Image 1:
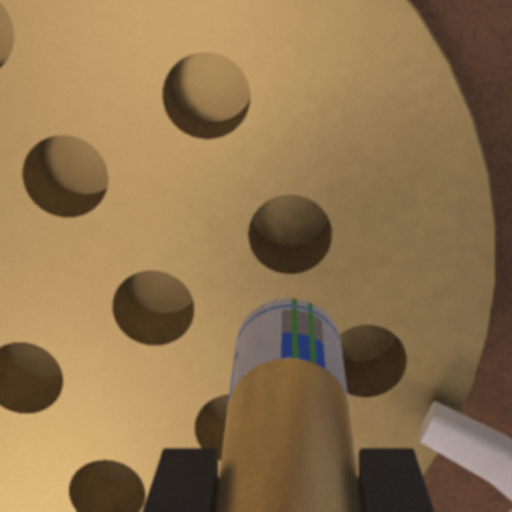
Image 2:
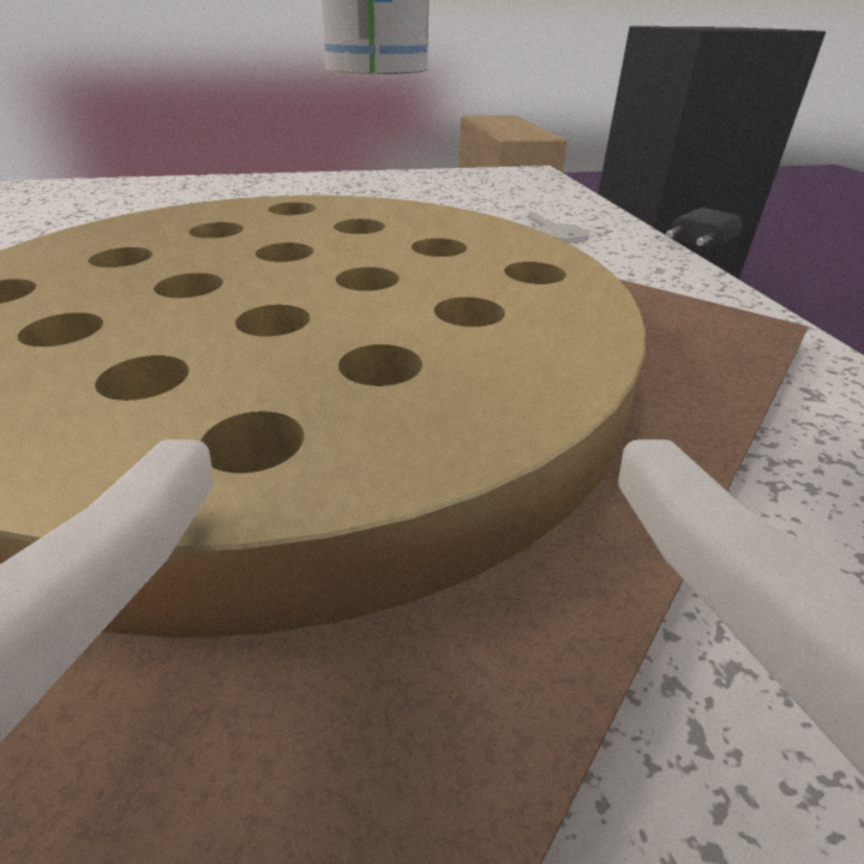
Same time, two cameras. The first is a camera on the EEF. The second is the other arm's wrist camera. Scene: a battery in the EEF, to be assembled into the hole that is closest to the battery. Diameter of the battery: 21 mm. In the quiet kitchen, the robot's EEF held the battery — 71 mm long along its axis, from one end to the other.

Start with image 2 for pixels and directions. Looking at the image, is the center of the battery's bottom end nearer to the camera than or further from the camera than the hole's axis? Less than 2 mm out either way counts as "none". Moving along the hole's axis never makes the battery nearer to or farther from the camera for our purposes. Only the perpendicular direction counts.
none
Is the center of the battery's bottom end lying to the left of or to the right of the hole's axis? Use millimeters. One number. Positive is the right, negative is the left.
1.0
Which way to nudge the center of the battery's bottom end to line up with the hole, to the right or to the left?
left
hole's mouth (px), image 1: (290, 235)
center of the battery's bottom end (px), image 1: (288, 345)
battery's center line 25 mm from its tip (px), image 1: (288, 411)
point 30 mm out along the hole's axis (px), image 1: (290, 276)
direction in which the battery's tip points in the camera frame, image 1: [0.00, -0.29, 0.96]
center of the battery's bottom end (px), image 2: (377, 70)
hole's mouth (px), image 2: (380, 364)
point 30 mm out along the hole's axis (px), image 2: (377, 257)
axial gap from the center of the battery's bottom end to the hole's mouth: 69.3 mm
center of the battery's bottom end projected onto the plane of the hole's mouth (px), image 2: (384, 362)
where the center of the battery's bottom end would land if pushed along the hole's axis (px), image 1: (288, 230)
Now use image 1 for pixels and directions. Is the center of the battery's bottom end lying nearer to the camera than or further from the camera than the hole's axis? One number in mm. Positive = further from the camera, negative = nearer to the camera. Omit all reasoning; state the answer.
-1.3
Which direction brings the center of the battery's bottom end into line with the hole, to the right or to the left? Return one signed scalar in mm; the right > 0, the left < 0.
0.5
